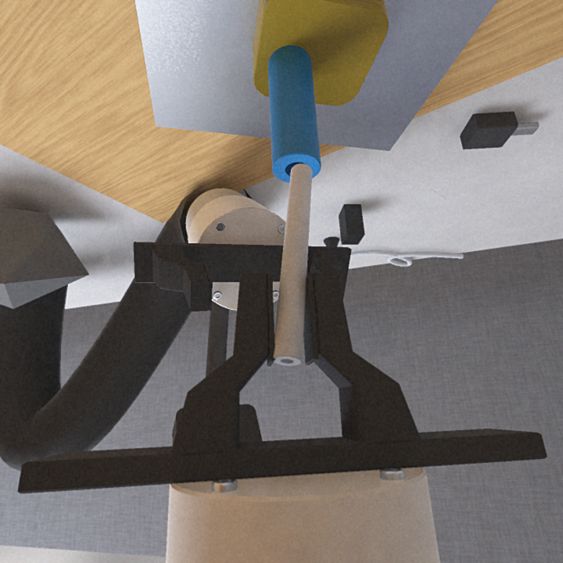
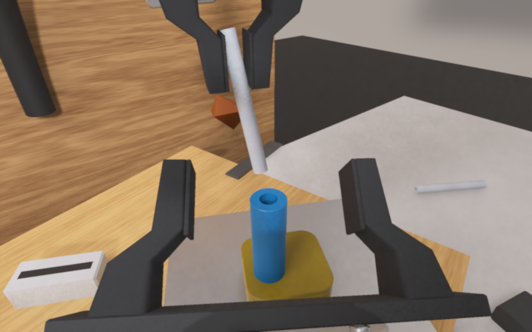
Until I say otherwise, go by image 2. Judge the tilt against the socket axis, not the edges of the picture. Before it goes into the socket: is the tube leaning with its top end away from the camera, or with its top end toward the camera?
away
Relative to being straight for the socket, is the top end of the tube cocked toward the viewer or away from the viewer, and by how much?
Away from the viewer, 9°
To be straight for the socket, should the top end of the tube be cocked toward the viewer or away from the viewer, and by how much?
Toward the viewer, 9°
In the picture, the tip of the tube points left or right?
right
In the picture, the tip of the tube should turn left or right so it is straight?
left
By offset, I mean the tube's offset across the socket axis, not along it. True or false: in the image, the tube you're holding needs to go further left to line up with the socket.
False
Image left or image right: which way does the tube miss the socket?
Image left
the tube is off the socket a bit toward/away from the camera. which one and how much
away, 11 mm
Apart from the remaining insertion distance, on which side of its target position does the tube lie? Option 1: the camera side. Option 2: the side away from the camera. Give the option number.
2
